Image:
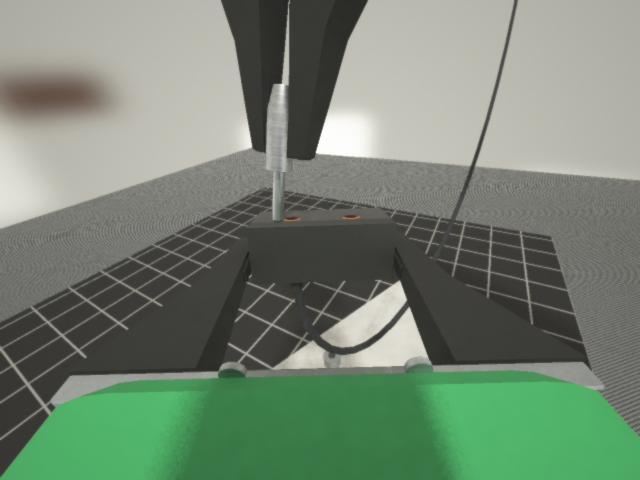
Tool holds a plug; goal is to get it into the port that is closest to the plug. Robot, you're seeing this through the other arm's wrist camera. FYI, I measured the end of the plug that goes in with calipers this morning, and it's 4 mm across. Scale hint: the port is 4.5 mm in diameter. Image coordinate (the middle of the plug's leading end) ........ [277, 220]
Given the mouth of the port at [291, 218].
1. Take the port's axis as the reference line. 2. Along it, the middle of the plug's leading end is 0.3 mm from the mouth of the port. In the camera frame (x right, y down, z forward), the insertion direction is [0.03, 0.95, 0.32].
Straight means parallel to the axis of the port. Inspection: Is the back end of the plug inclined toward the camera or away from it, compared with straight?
The back end is inclined 5° toward the camera.

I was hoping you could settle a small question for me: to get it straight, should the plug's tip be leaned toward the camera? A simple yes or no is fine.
Yes

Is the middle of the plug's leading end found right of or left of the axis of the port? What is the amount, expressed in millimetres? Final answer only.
5.3 mm left

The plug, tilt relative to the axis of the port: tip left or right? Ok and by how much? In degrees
7° left

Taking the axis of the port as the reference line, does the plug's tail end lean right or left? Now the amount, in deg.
7° right

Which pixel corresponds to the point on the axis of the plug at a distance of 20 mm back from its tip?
[280, 163]

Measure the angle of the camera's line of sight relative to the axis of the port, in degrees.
76

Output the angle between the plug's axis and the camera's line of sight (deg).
71

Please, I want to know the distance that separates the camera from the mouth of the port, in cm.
9.8 cm

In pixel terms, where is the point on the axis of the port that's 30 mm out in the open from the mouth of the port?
[285, 131]

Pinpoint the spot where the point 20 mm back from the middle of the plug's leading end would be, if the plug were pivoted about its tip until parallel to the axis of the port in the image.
[272, 162]

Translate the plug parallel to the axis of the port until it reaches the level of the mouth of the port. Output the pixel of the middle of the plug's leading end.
[277, 221]

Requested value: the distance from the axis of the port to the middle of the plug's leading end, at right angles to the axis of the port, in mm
5.9
